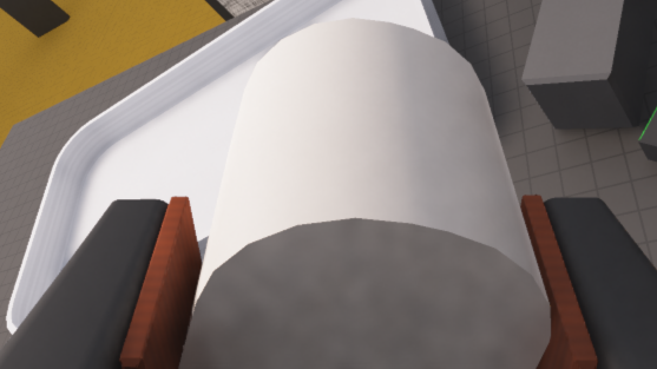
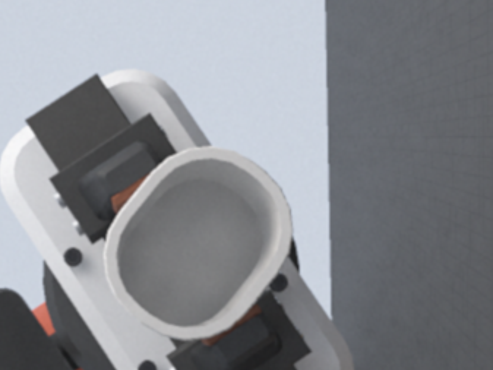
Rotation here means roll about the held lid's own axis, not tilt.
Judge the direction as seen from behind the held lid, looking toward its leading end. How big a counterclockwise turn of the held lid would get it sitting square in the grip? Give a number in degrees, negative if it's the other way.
17

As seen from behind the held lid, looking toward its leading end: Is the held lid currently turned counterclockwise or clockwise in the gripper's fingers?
Clockwise

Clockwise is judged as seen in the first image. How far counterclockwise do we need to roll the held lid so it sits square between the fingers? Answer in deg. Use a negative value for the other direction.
17
